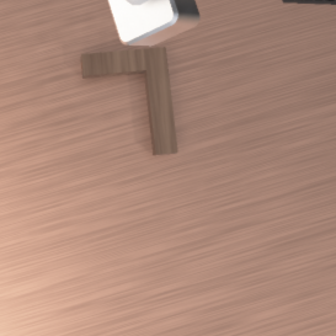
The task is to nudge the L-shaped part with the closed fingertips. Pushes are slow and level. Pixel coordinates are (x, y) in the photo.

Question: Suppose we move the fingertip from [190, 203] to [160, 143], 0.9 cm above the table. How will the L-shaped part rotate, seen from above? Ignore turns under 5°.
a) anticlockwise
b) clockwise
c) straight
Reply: c
